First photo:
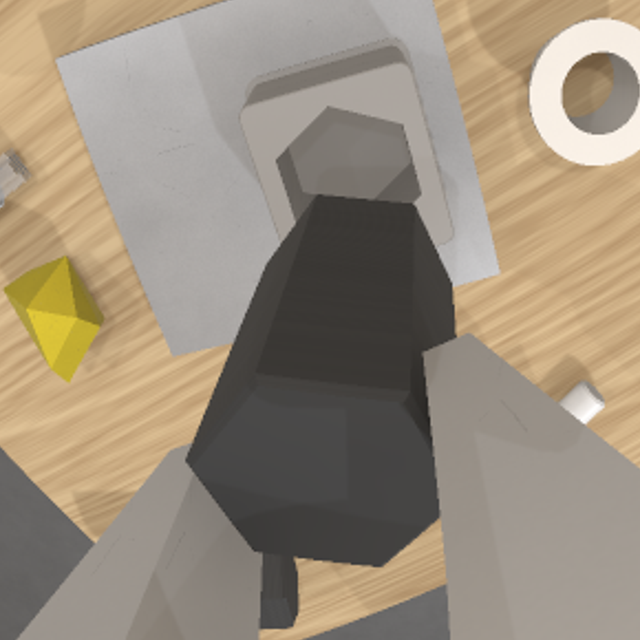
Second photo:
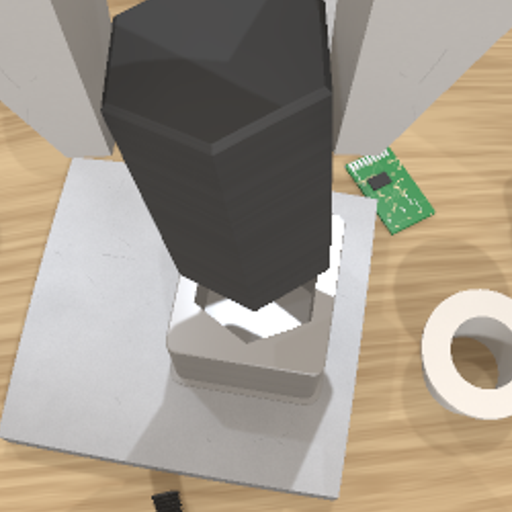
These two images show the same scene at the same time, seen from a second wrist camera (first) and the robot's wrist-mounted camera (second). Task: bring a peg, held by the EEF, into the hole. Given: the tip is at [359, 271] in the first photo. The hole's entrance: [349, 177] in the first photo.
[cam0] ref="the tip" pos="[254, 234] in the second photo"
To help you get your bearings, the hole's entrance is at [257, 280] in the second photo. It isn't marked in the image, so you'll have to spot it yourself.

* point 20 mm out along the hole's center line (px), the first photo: [350, 203]
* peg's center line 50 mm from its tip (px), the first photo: [334, 418]
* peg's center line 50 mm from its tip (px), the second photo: [227, 105]
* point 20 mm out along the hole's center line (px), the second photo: [258, 252]
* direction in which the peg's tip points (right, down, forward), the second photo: [0.10, 0.24, 0.97]
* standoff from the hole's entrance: 4.45 cm
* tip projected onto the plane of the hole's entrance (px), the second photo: [253, 301]
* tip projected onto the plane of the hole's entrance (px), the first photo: [355, 200]

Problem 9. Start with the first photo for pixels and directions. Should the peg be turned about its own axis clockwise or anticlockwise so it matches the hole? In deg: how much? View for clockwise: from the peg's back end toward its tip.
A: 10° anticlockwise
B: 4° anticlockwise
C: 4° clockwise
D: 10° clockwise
D

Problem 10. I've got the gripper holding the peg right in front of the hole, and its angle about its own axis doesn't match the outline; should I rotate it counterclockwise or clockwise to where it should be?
Rotate it 10° clockwise.

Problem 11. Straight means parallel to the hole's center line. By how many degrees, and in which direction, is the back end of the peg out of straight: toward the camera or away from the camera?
2°, away from the camera

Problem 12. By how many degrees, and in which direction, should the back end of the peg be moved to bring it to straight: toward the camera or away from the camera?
2°, toward the camera

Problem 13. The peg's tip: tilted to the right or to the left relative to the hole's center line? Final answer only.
right

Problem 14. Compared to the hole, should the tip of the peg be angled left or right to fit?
Left.

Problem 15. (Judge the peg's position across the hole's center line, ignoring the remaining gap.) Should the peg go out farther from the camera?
No

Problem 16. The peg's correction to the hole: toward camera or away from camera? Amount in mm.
Toward camera, 6.6 mm.

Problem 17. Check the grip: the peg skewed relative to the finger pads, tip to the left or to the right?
right
